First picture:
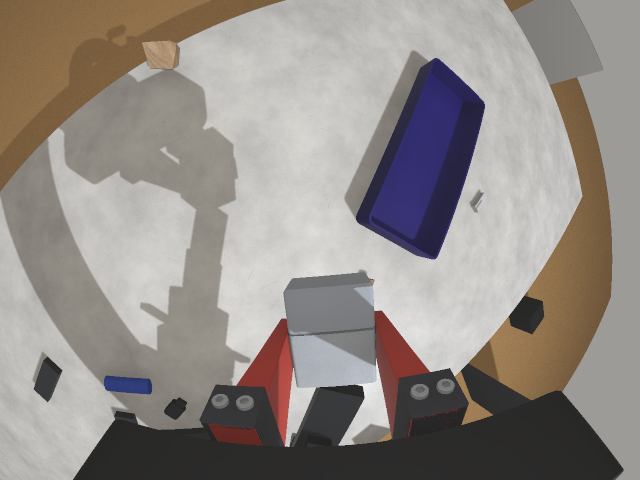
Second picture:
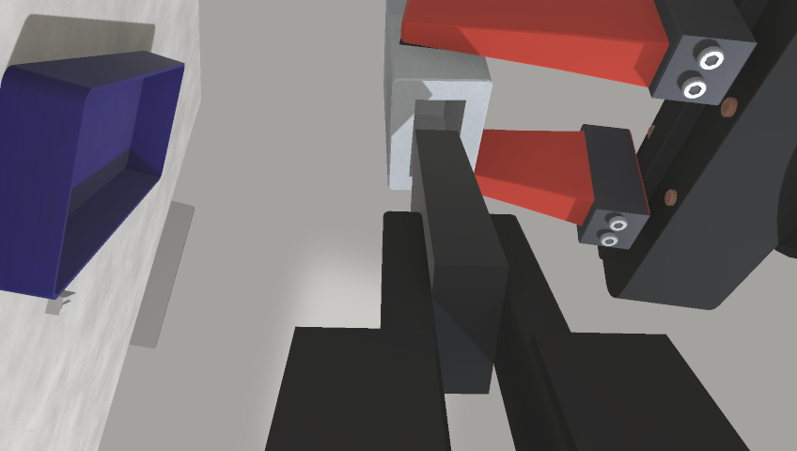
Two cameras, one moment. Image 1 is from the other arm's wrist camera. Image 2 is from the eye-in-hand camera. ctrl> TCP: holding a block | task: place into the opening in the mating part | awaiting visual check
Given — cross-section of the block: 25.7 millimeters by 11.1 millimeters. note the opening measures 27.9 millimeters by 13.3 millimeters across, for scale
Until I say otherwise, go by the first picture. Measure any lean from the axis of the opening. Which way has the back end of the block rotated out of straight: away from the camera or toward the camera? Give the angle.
Away from the camera, 3°
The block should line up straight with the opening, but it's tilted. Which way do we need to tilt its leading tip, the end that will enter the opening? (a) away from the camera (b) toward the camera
a
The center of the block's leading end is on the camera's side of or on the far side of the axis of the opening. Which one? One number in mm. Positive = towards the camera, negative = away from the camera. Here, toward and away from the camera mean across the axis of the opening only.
-1.4
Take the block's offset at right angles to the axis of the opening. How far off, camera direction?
1.4 mm too far from the camera.
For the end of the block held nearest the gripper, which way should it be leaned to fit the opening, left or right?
right
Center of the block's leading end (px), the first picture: (342, 387)
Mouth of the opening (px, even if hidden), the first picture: (336, 373)
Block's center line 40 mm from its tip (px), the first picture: (320, 431)
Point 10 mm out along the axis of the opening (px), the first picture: (337, 387)
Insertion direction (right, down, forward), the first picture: [-0.10, -0.99, -0.07]
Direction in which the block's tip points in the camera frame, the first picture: [0.29, -0.95, -0.12]
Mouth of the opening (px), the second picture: (435, 141)
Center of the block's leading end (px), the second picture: (432, 176)
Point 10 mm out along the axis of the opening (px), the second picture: (439, 165)
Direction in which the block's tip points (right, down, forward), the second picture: [-0.02, -0.46, 0.89]
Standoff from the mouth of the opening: 11.1 mm
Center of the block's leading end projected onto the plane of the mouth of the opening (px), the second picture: (429, 148)
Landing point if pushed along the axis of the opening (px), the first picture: (341, 371)
